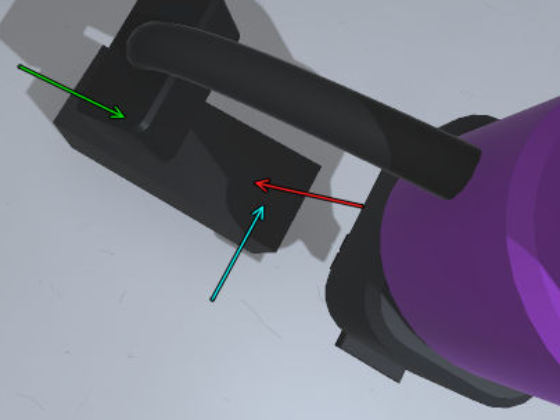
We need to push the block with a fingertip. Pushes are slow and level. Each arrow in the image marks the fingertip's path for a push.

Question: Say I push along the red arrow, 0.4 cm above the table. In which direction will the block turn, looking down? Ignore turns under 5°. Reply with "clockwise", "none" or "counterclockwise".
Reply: none
